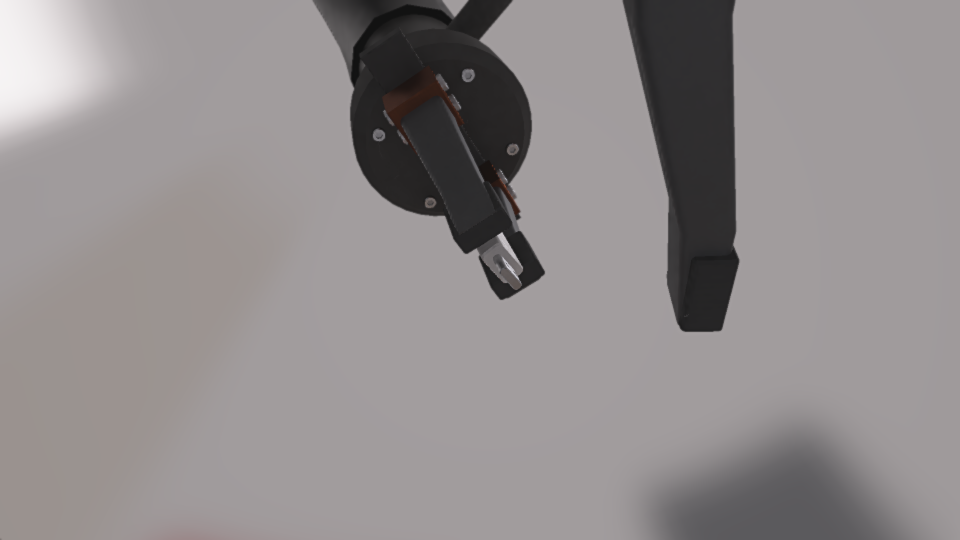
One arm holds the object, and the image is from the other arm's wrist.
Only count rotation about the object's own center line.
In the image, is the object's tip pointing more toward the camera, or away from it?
Toward

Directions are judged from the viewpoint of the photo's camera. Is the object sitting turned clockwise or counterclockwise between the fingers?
Counterclockwise
